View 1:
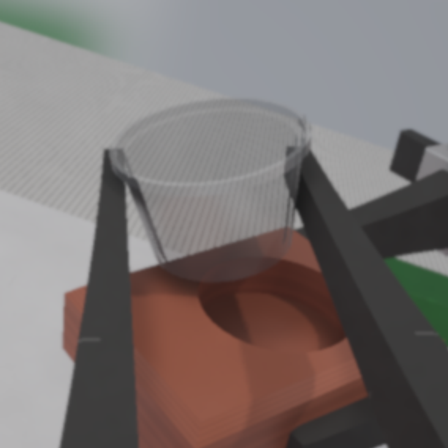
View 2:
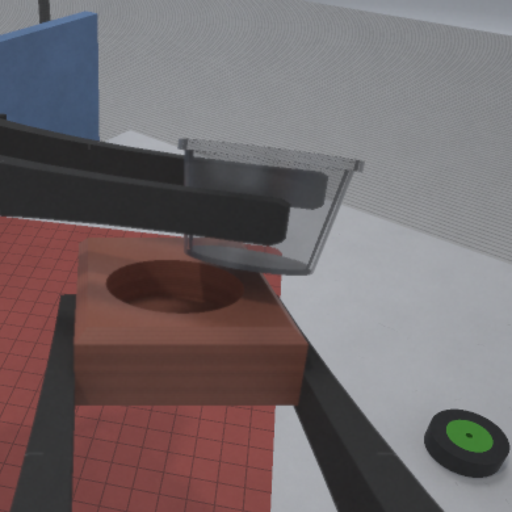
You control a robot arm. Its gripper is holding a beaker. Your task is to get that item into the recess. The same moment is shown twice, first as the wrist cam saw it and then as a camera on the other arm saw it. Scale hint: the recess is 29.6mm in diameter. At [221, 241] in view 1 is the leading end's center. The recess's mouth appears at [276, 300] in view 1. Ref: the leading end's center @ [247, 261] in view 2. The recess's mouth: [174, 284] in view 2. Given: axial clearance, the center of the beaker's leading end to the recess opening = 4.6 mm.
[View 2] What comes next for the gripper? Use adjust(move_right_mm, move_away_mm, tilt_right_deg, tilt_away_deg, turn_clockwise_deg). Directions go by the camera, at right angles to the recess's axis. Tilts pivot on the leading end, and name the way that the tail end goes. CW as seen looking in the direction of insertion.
adjust(-15.0, -4.8, -5, -12, 0)
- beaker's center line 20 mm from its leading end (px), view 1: [210, 152]
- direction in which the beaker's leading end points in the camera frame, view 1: [0.16, 0.87, 0.47]
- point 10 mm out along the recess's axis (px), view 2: [177, 239]
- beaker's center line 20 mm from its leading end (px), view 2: [265, 166]
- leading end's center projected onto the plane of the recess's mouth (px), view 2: [245, 281]
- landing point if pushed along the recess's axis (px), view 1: [218, 260]
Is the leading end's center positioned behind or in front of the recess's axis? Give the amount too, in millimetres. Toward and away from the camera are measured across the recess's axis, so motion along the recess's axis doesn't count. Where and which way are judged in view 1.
behind, 10.1 mm
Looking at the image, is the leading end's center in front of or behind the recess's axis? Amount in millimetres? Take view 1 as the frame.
behind, 10.1 mm
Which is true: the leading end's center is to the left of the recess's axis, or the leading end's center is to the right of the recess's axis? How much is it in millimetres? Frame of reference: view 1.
left, 12.2 mm
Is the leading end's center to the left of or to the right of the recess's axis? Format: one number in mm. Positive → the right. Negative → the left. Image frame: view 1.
-12.2
